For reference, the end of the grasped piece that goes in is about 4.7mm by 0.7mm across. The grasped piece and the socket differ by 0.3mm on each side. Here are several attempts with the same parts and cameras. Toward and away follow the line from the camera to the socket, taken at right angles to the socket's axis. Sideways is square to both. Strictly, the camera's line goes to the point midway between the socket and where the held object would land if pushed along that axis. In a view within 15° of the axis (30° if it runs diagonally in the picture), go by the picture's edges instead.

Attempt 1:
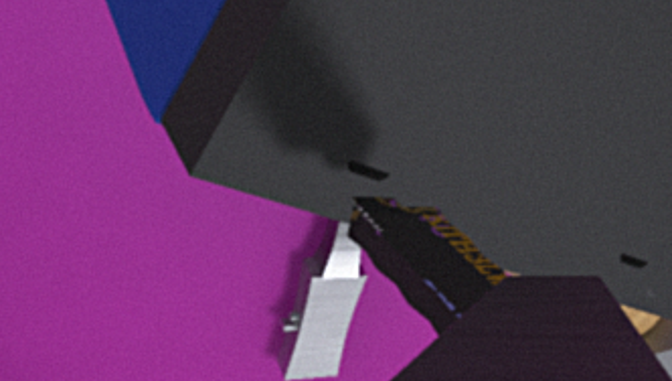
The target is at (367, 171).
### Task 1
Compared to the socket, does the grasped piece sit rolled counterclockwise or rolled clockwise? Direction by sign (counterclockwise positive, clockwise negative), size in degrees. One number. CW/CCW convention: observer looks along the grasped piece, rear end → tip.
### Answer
16
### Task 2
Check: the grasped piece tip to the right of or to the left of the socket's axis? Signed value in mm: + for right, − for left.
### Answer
-1.3
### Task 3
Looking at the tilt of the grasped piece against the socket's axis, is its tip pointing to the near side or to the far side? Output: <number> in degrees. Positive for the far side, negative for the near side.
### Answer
3
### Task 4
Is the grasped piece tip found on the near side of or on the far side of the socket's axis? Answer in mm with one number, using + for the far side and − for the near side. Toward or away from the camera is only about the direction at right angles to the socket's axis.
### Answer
0.4
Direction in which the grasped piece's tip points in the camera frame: [-0.57, -0.49, 0.66]
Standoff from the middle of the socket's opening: 3.6 mm

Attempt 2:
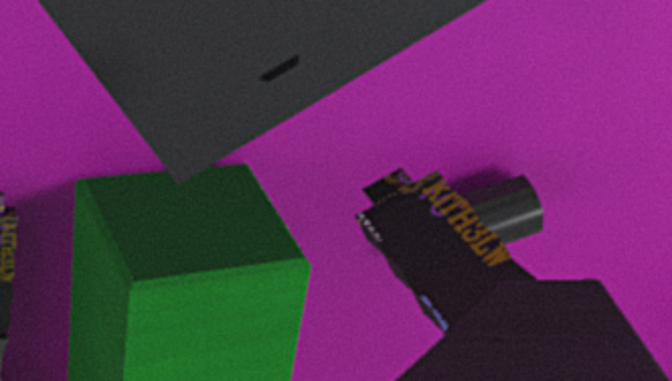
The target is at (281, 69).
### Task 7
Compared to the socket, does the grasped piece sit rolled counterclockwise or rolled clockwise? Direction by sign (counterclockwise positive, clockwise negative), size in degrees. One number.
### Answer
-5
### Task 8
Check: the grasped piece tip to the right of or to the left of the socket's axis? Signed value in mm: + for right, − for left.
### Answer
1.7
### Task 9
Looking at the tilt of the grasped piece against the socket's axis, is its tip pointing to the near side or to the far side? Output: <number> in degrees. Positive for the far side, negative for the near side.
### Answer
1
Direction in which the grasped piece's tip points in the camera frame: [-0.53, -0.54, 0.65]
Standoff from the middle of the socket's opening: 26.3 mm

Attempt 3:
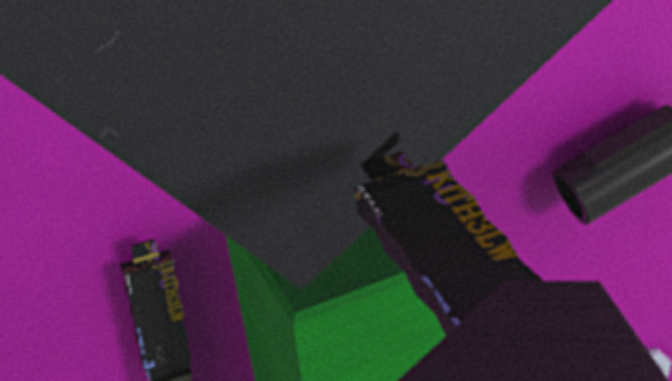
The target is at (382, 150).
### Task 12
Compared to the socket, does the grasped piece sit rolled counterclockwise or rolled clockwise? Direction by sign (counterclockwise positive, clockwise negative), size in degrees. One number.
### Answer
-33
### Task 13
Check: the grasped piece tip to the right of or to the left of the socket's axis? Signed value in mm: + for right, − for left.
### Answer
-0.7
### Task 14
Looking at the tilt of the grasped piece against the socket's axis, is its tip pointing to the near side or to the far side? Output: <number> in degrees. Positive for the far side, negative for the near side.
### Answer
-2
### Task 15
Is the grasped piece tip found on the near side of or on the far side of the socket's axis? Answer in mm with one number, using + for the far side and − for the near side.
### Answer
-2.5
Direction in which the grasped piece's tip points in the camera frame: [-0.53, -0.59, 0.61]
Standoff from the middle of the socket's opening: 4.2 mm

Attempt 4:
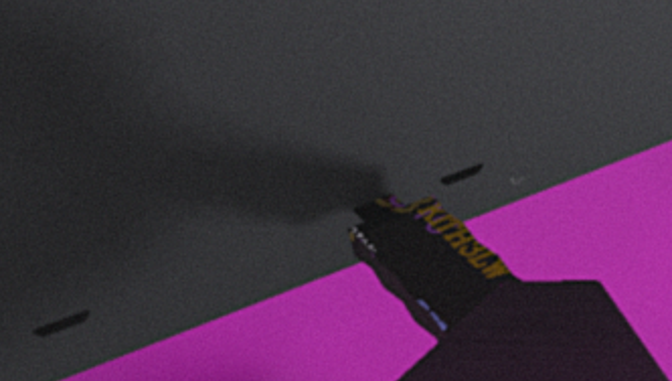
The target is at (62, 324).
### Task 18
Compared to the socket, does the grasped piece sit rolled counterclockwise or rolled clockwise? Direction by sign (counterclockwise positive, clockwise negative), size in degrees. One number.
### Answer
1
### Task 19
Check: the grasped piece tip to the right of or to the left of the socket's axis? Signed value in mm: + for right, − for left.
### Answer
30.7
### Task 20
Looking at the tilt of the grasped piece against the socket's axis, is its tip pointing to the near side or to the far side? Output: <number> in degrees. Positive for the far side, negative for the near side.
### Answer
6
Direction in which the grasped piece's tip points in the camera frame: [-0.57, -0.47, 0.68]
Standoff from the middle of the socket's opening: 0.2 mm

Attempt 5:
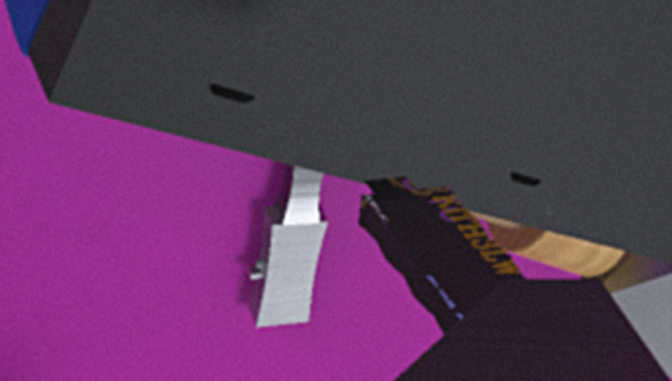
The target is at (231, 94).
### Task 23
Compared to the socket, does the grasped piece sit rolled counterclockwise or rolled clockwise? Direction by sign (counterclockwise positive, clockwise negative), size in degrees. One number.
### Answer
20
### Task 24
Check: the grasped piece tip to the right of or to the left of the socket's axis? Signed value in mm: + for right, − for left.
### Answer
8.3
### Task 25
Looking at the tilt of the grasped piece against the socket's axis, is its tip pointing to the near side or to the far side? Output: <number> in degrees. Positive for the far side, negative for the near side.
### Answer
2
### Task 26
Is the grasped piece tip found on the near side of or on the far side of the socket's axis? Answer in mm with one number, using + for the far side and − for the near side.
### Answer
5.4
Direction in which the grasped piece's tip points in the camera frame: [-0.53, -0.54, 0.66]
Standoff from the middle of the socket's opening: 19.2 mm
